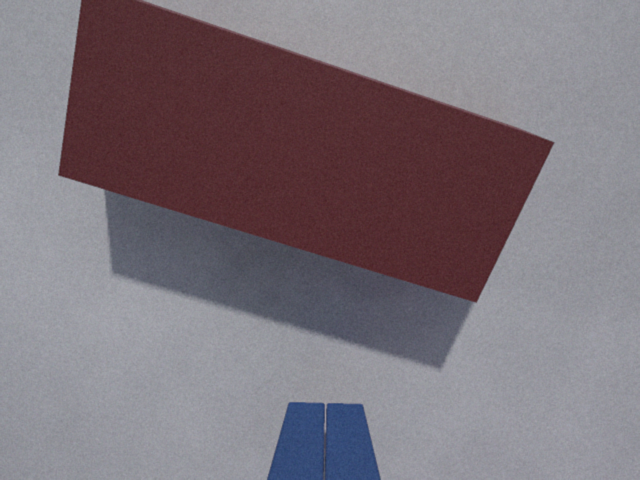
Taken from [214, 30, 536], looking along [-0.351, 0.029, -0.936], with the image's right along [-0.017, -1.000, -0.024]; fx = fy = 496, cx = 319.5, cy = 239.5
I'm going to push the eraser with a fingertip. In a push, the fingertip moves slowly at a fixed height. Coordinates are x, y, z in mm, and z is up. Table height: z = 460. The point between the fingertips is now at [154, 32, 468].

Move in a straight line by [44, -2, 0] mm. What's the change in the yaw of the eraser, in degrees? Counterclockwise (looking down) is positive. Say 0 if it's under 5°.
18

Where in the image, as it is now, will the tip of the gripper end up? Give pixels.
[335, 173]

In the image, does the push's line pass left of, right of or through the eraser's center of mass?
Right of it

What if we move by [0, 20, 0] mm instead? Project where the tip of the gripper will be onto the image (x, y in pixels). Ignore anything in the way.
[209, 430]

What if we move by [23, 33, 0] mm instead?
[112, 310]
